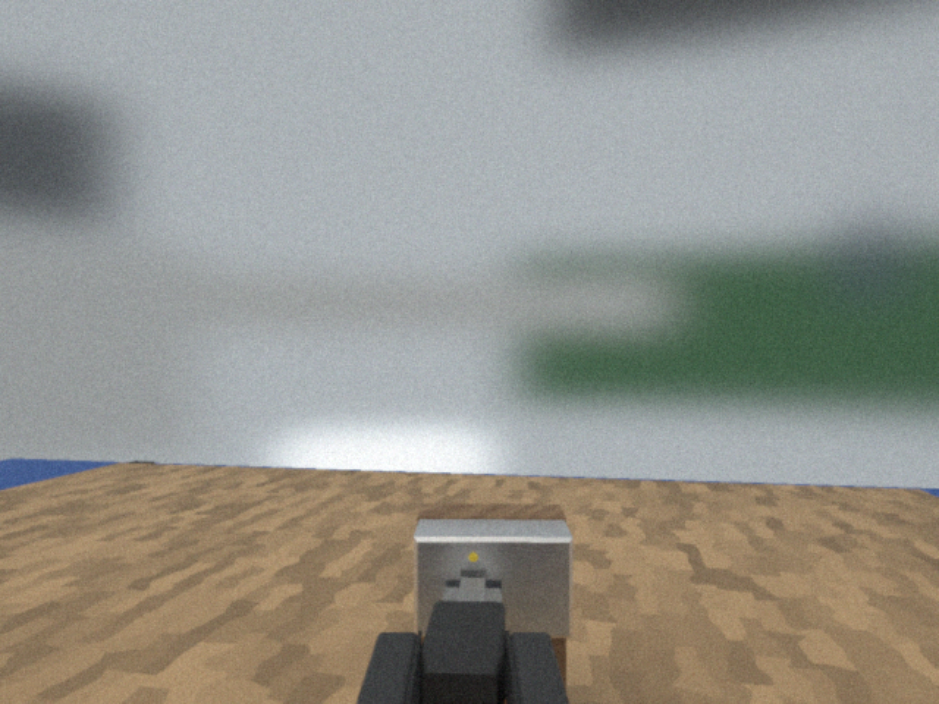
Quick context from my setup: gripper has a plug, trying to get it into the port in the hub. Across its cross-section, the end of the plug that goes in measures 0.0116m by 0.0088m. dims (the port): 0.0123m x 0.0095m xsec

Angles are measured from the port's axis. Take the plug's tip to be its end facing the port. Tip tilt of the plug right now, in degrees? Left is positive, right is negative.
-2°
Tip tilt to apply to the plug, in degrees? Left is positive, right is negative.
+2°
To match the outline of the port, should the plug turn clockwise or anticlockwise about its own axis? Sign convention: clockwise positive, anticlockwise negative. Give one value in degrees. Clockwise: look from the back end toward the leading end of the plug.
0
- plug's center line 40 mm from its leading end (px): (460, 699)
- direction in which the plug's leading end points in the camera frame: [0.05, 0.00, 1.00]
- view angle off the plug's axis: 20 degrees
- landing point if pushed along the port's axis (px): (473, 595)
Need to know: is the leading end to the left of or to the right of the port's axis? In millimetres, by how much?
0.0 mm
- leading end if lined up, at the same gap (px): (473, 604)
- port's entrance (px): (473, 596)
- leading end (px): (473, 603)
